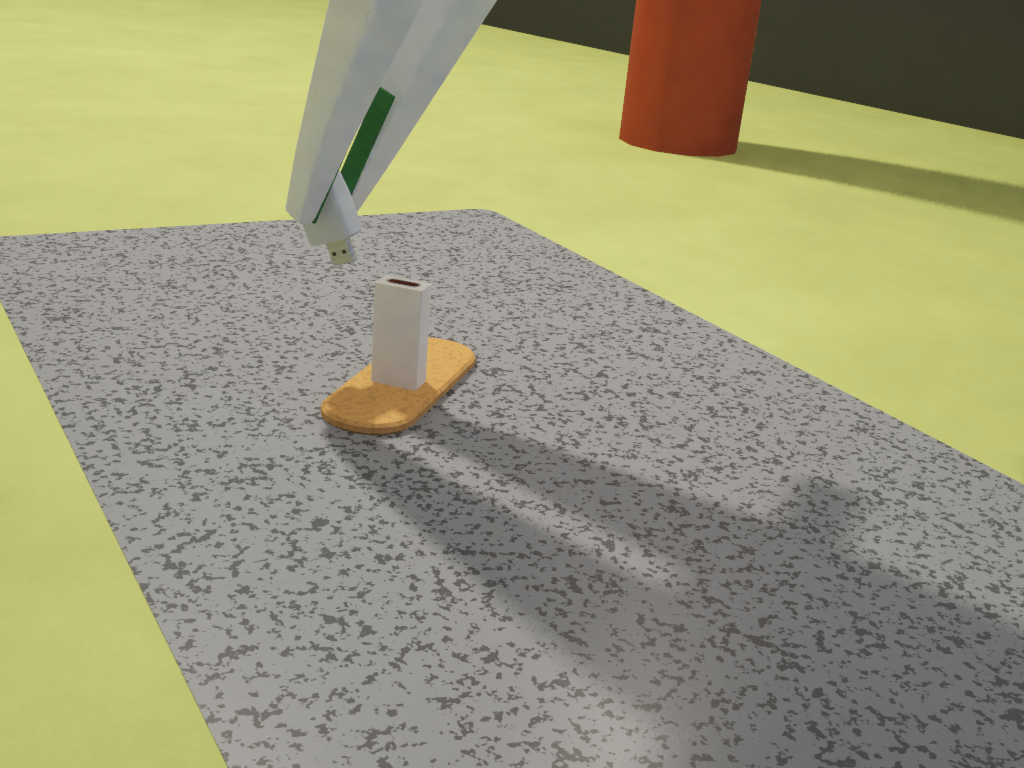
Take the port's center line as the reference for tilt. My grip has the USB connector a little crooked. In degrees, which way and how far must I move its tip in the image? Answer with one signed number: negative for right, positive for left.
22°
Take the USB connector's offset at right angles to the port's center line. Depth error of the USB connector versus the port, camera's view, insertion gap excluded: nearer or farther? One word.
farther
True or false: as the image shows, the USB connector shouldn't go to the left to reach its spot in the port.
True
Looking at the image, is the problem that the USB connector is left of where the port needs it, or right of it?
It's left of it.
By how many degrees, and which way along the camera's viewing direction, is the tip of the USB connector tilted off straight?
8° toward the camera
